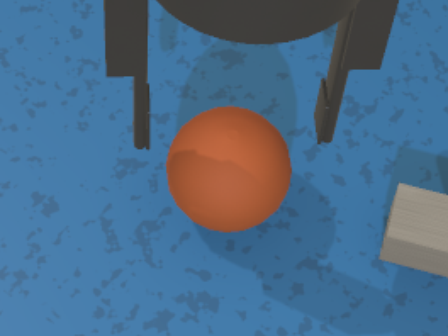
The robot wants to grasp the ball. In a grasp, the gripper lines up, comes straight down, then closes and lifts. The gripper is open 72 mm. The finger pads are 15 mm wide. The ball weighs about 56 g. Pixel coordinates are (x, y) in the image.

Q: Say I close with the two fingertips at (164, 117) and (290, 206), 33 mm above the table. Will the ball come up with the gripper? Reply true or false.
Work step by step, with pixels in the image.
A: Way in: clear.
The fingers overlap it by 23 mm from their tips.
Width at the pads: 54 mm
Once gripped, the pads press on it about 10° from head-on.
Weight: about 56 g
Center of mass: (228, 169), 1 mm horizontally from the middle of where it's gripped
The pads can hold that.
Answer: true
